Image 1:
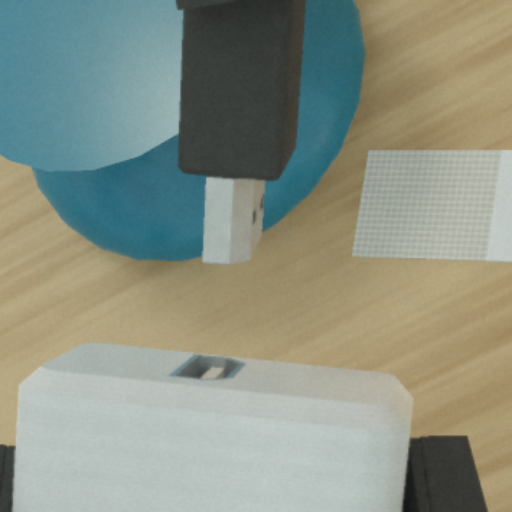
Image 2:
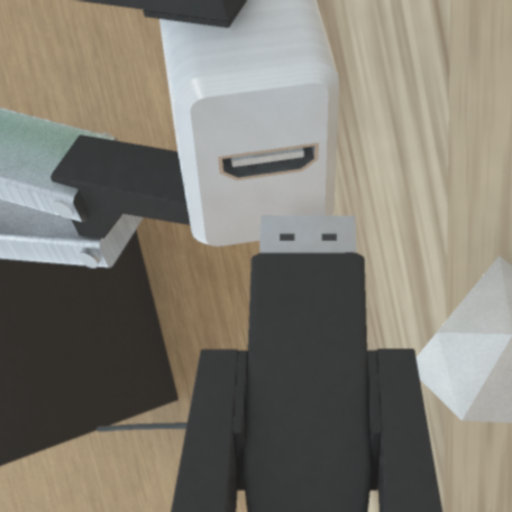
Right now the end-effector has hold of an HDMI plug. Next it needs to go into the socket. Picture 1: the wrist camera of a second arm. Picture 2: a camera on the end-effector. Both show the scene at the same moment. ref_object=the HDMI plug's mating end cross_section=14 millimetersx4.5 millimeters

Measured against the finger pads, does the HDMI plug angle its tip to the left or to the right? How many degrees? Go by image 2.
0°
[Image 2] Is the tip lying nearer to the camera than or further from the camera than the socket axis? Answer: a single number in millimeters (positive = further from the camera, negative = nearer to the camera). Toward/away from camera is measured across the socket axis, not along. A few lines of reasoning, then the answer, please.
Image 2: tip at (308, 224), socket at (269, 162)
Image 1: tip at (234, 247), socket at (210, 368)
Let g be the gap along the axis, d the offset away from image 2's camera, and s the offset to the right in image 2
s ≈ 3.7 mm
In image 2 it looks 10.2 mm out along the axis: 0.75 g + 0.66 d - 0.01 s = 10.2
In image 1 it looks 1.5 mm across the axis (right is positive): 1.0 d + 0.01 s = 1.5
Solving: g = 12.4 mm, d = 1.5 mm
Answer: +1.5
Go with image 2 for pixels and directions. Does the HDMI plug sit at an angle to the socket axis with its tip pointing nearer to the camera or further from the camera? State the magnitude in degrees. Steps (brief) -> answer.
If it were straight, the HDMI plug would be seen about 52° from end-on
It's seen about 51° from end-on
Its rear end leans 52 - 51 = 1° nearer to the camera, so its tip points further from the camera
Answer: Further, 1°
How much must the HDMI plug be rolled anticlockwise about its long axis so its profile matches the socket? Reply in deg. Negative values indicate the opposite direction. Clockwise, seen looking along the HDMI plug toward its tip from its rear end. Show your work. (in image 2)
Across its tip, its midline runs from (261, 224) to (354, 223)
Matched to the socket, that would run from (261, 223) to (354, 224)
So it's rolled about 1° anticlockwise
Answer: -1
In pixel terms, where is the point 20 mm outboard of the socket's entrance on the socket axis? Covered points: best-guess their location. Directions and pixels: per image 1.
(226, 172)
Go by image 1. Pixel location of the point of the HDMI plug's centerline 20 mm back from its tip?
(244, 51)
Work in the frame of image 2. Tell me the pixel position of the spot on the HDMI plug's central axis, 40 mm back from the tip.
(307, 464)
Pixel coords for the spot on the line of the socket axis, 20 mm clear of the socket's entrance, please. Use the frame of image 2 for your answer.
(292, 264)
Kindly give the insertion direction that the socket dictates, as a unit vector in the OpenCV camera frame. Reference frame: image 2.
[-0.19, -0.83, 0.53]
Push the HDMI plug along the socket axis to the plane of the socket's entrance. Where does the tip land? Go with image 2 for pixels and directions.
(293, 163)
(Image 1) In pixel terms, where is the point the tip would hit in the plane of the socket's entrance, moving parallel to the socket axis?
(225, 363)
